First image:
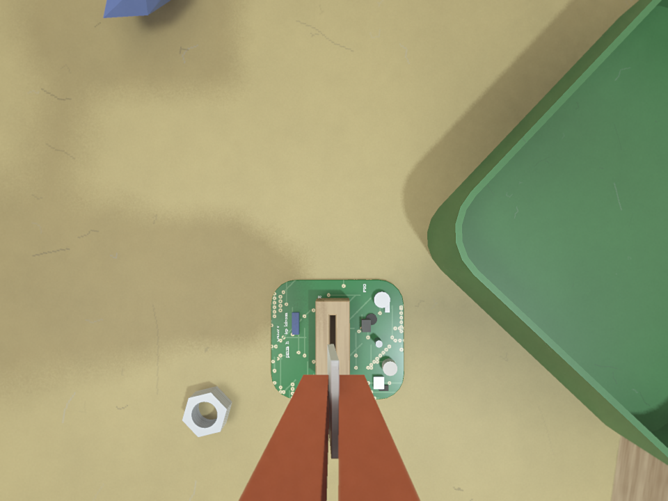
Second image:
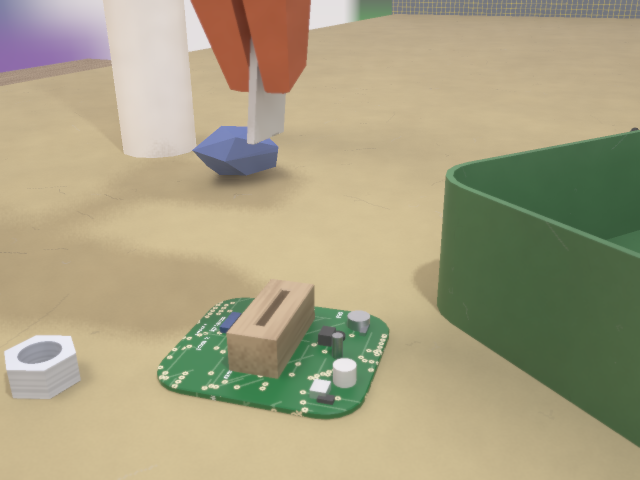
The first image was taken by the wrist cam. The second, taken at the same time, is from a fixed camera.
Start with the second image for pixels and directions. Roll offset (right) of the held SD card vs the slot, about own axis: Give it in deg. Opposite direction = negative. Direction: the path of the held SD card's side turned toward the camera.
0
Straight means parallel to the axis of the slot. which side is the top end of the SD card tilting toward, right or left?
right
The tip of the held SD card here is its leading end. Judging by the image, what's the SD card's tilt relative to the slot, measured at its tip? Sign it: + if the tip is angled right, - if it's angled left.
-5°
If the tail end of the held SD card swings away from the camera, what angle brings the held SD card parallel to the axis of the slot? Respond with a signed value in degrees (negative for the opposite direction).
-3
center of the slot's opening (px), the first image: [332, 341]
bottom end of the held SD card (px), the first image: [330, 381]
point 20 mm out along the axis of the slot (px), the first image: [331, 352]
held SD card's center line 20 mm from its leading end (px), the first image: [333, 396]
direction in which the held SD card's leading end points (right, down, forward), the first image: [-0.04, 0.10, 0.99]
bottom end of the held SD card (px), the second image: [266, 137]
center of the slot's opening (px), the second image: [273, 306]
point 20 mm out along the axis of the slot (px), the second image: [271, 249]
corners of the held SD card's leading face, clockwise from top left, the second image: [246, 143], [277, 131], [283, 132], [254, 144]
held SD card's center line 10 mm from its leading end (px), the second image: [267, 102]
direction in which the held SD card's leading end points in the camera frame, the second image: [-0.07, 0.94, 0.32]
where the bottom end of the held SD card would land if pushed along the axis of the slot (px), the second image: [273, 307]
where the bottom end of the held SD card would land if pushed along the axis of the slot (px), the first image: [333, 344]
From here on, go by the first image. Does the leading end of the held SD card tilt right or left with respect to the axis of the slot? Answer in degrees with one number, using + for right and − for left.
-3
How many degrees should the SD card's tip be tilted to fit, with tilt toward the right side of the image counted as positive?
3°
